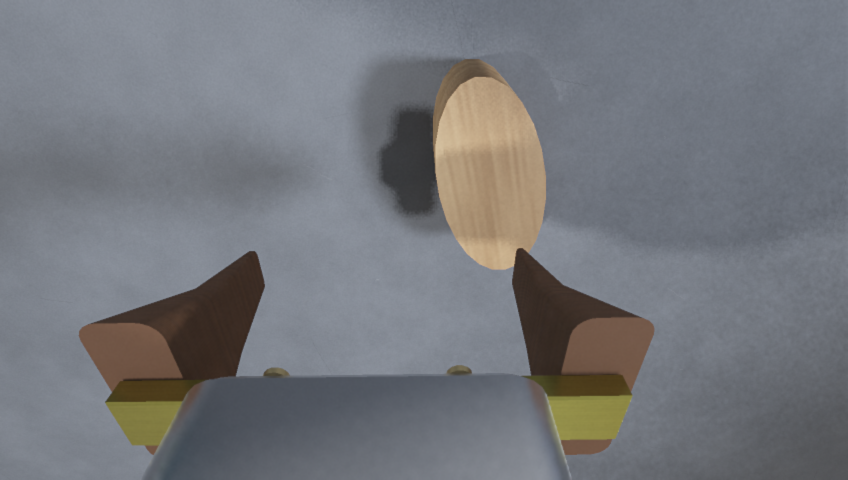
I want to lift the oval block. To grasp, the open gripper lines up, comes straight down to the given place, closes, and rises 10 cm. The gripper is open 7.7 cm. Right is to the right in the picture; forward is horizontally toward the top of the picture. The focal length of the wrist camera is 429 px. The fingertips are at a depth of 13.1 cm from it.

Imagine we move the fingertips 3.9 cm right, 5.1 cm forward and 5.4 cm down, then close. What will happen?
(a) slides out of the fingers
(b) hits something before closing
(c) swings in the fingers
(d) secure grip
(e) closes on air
a
